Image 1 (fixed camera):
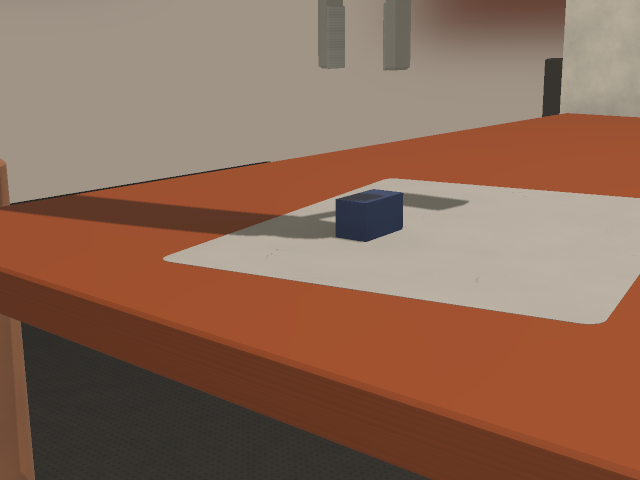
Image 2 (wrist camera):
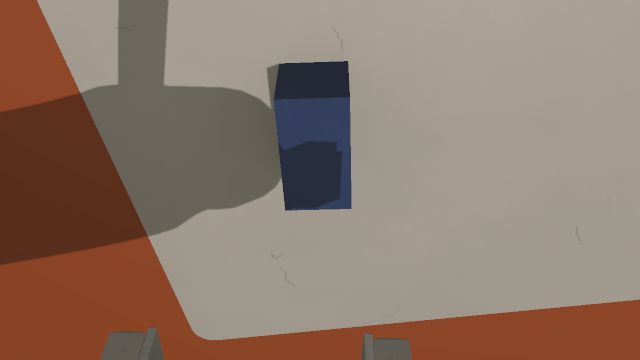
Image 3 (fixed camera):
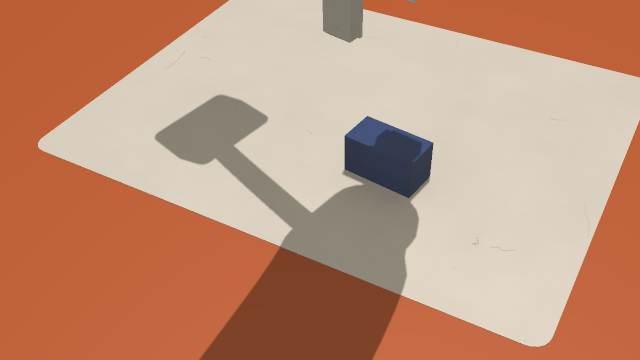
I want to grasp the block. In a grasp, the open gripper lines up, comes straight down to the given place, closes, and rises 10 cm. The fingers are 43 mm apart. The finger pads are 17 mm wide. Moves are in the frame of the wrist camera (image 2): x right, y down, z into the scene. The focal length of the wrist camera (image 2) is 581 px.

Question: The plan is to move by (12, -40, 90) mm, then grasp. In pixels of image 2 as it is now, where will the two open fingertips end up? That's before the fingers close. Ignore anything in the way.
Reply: (261, 172) and (377, 175)

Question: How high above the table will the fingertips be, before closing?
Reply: 11 mm

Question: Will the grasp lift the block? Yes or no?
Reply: Yes

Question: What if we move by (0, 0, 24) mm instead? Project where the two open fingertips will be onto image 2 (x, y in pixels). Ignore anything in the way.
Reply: (188, 323) and (354, 328)

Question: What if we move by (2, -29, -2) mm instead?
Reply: (172, 216) and (373, 221)
